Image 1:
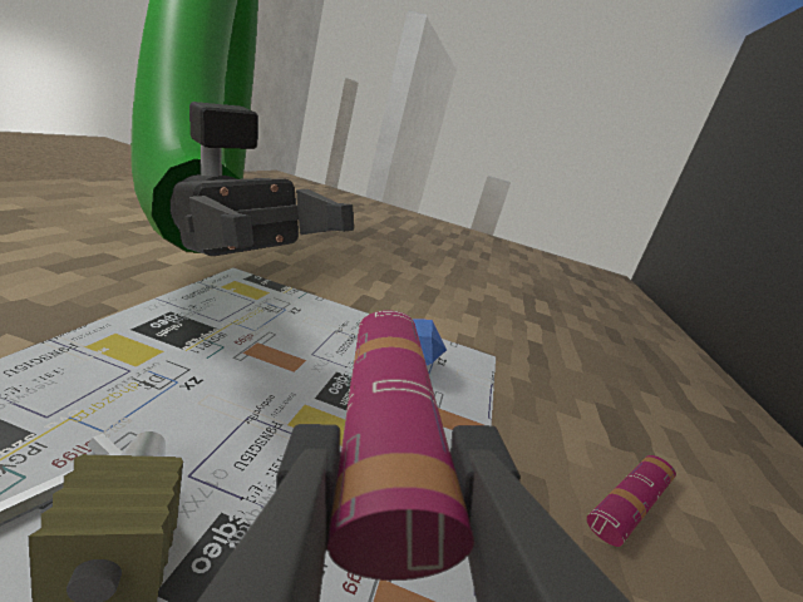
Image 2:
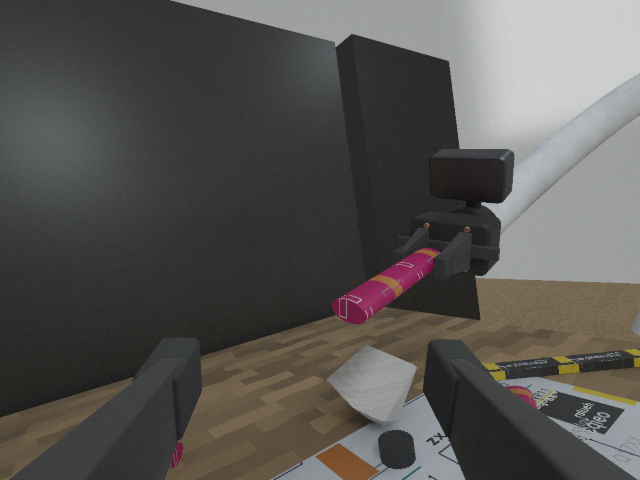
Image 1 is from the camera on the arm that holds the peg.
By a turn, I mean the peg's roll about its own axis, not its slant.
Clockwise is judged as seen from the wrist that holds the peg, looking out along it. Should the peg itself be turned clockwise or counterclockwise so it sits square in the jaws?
clockwise
